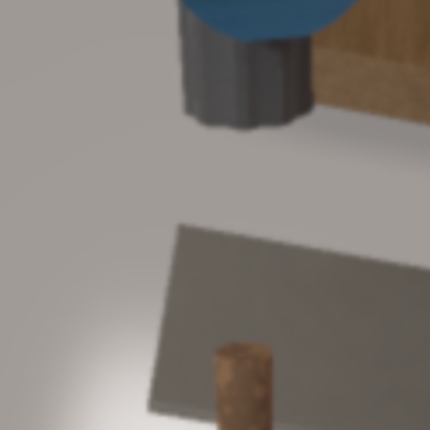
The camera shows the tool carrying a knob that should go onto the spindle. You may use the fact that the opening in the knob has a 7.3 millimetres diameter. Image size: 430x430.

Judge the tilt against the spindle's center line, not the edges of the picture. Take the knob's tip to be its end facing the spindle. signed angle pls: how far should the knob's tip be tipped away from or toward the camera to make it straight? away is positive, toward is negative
-8°
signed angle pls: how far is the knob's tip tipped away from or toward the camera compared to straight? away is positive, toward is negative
+8°
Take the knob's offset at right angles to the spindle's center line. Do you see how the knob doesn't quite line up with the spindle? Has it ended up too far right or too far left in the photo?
It's ended up too far right.
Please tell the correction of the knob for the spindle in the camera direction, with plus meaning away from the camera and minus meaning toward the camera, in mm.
+3.7 mm
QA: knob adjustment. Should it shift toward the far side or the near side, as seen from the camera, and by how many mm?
Far side, 3.7 mm
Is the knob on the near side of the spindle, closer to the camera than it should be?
Yes
